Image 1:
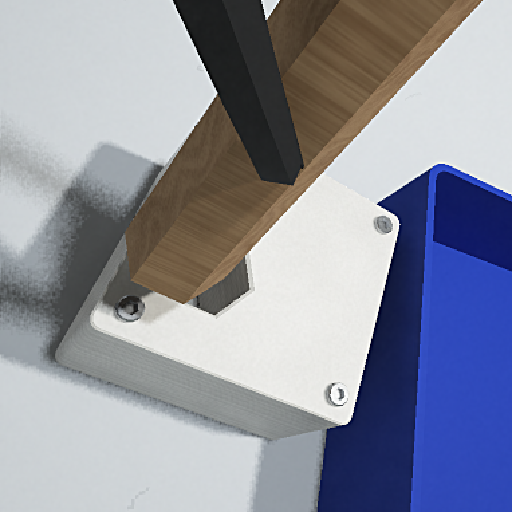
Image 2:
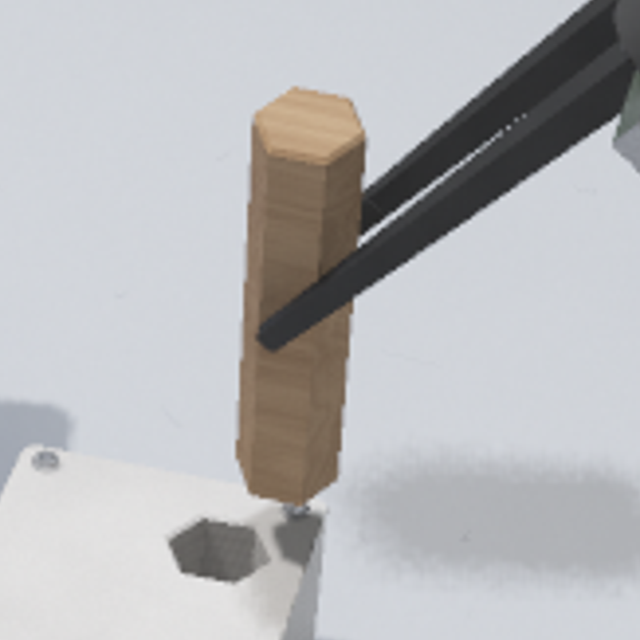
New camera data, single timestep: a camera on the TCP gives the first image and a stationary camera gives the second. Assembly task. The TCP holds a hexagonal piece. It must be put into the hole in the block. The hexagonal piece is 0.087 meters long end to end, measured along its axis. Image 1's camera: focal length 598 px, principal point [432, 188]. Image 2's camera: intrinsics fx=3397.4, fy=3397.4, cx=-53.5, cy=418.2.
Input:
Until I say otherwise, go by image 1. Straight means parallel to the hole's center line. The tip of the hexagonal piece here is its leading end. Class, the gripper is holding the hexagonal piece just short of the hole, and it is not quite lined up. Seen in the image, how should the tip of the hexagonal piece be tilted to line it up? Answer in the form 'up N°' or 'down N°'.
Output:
up 12°
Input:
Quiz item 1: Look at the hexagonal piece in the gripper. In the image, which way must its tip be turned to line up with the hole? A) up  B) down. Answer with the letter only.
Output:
A
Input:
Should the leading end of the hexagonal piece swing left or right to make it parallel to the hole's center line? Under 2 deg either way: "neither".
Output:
neither
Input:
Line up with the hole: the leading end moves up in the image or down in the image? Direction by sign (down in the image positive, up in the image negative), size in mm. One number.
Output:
-5
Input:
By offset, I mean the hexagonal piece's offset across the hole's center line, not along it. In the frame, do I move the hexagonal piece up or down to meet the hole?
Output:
up
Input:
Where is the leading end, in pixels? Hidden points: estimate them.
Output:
[173, 258]
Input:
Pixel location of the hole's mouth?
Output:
[210, 269]
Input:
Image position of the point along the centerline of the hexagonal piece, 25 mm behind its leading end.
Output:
[234, 183]
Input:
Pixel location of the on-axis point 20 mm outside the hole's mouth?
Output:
[248, 239]
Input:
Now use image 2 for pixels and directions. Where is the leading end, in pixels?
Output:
[286, 470]
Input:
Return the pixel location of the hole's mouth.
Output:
[219, 547]
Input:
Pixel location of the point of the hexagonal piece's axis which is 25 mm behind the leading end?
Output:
[292, 377]
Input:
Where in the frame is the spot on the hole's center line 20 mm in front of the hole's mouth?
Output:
[226, 460]
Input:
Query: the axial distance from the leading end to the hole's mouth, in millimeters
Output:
15
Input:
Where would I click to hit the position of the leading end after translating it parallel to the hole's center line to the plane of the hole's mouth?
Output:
[281, 533]
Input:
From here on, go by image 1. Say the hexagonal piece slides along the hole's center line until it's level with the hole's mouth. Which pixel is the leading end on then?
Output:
[150, 280]
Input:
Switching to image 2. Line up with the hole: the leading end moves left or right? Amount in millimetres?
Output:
11 mm left
